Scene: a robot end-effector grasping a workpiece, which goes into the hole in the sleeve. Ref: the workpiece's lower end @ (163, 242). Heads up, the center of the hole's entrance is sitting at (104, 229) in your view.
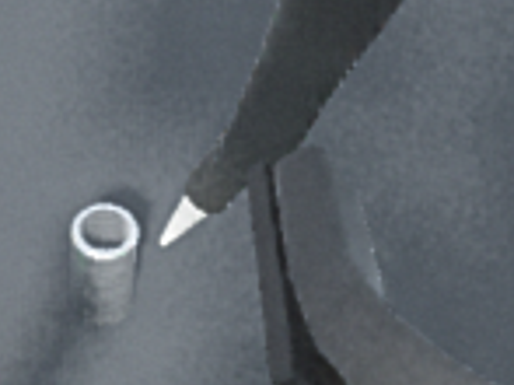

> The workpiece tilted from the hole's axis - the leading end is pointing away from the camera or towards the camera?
Away
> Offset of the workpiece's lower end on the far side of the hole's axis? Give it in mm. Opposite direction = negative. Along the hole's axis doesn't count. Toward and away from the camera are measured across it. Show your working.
Leading end at (163, 242), hole at (104, 229)
Gap along the axis ≈ 2.4 mm
Pushed straight in, it lands at (162, 249)
Its miss has a component of 14.5 px towards the camera
Scale that way ≈ 3.92 px/mm
Offset = 14.5 / 3.92 = 3.7 mm
Answer: -3.7
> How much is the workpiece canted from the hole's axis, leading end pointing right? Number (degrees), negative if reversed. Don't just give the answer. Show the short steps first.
Leading end at (163, 242)
20 mm back along its center line: (203, 195)
If it were straight, that would be at (171, 179)
The difference has a component of 33.6 px right
At about 5.33 px/mm, that's 33.6 / 5.33 = 6.3 mm
Its top leans asin(6.3 / 20) = 18° that way, so its leading end points left
Answer: -18
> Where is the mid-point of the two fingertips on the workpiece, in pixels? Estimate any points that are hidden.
(262, 136)
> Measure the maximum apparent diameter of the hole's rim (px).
53 px
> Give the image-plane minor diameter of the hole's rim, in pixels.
42 px
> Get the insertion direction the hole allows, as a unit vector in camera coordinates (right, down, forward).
[-0.08, 0.53, 0.85]
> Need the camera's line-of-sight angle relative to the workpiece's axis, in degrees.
35 degrees
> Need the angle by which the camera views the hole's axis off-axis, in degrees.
37 degrees
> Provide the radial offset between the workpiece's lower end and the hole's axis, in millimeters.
12.7 mm
